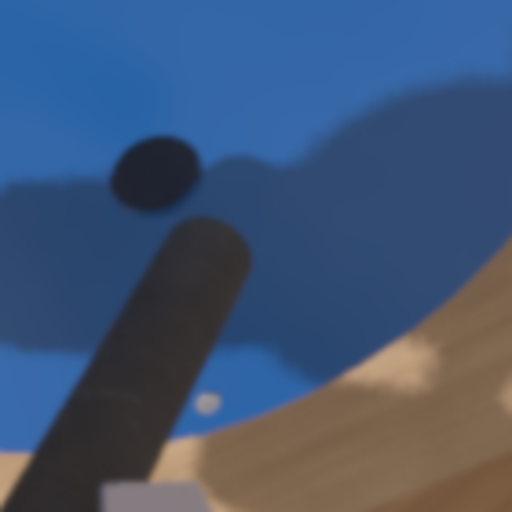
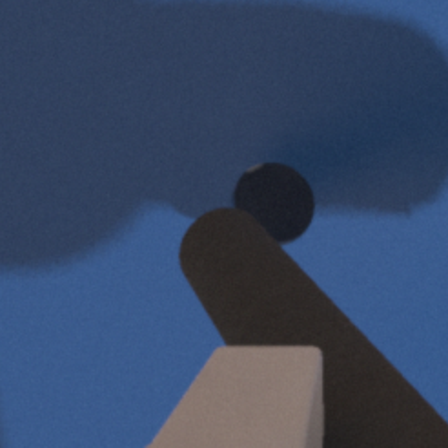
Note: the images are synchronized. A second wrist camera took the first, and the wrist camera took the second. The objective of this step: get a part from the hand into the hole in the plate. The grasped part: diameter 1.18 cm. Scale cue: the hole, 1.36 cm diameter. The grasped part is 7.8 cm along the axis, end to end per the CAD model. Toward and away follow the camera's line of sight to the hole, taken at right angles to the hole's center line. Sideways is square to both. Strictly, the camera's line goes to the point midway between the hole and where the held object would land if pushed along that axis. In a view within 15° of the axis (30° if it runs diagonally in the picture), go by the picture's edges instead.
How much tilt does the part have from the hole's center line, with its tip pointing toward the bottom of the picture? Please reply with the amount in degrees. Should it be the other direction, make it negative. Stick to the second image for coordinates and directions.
-1

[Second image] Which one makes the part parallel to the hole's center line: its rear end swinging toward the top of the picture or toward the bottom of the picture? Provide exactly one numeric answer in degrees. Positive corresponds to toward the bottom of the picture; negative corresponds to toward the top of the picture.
-1

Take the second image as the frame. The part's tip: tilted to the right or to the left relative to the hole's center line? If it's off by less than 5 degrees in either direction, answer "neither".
left

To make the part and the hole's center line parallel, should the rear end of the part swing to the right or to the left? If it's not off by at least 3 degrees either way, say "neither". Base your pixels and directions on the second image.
left

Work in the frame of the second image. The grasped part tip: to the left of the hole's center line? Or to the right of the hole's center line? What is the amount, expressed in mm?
left, 2.1 mm

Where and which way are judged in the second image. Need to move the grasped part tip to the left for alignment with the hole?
no
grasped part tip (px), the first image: [207, 256]
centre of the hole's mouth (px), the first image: [156, 177]
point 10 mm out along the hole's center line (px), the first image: [172, 214]
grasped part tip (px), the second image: [222, 249]
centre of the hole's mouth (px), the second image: [272, 204]
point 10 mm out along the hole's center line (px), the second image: [257, 224]
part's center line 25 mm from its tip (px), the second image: [277, 322]
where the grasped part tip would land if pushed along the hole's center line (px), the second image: [259, 204]
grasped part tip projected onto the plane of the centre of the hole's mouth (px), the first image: [171, 176]

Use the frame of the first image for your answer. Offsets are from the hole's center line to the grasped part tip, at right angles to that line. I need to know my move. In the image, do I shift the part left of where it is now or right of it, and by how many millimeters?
Left of it, 2.0 mm

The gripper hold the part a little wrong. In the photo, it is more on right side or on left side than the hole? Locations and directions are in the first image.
Right side
